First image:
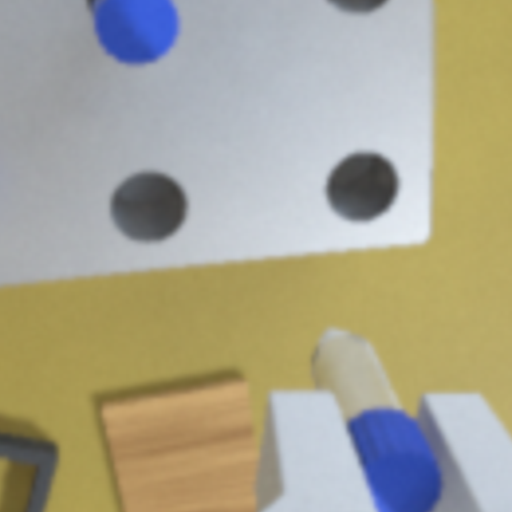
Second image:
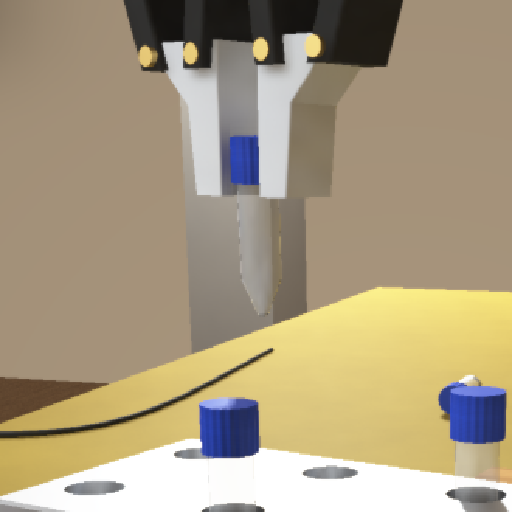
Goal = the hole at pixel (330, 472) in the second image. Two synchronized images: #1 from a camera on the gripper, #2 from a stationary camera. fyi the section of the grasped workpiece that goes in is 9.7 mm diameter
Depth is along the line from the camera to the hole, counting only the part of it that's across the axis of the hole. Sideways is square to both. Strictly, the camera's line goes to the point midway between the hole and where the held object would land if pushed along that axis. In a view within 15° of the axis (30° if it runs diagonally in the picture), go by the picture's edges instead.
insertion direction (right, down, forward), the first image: [0.00, -0.51, 0.86]
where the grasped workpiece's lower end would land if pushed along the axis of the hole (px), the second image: (266, 452)

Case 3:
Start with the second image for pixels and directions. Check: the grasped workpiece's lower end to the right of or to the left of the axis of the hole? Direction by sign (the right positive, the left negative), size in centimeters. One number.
-1.52

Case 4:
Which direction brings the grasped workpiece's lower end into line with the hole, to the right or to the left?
right
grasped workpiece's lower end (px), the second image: (262, 314)
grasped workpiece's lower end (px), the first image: (331, 335)
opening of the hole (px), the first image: (149, 207)

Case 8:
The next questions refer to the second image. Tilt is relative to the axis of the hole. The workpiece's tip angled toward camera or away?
away

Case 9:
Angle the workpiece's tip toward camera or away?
toward
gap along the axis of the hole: 3.41 cm
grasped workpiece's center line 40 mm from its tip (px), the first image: (393, 488)
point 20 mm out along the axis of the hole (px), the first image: (158, 256)

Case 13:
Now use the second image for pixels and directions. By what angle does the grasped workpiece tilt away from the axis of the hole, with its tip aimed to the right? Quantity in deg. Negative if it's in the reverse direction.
0
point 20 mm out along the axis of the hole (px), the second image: (329, 388)
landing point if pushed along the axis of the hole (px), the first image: (290, 241)

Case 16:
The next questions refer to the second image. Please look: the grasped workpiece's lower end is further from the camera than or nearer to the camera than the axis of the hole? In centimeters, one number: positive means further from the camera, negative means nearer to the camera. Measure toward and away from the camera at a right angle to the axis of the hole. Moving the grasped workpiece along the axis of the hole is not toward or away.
2.16

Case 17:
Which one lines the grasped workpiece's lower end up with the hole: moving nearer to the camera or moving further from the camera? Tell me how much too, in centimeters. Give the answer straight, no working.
nearer, 2.16 cm
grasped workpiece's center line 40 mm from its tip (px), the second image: (256, 141)
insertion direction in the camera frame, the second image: [0.00, 0.95, 0.31]

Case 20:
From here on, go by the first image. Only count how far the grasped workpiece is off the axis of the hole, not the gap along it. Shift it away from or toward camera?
Toward

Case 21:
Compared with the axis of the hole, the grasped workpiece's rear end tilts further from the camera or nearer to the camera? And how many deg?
nearer, 2 deg
